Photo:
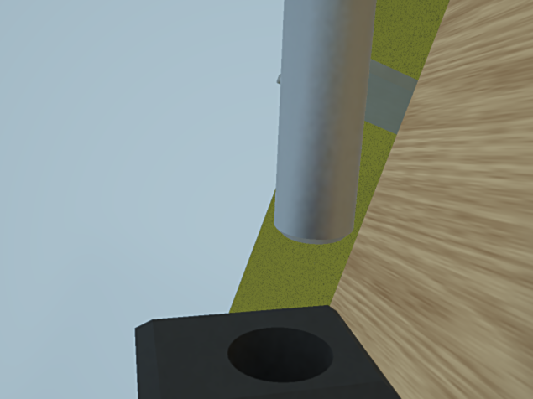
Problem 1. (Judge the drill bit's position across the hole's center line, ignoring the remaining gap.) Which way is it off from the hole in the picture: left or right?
Right
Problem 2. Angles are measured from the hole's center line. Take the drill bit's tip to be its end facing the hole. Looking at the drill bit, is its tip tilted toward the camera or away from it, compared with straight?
away
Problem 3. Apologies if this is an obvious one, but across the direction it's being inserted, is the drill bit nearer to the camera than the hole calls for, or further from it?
further
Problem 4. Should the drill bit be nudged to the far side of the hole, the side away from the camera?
No
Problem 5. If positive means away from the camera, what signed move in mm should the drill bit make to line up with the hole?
-25.6 mm
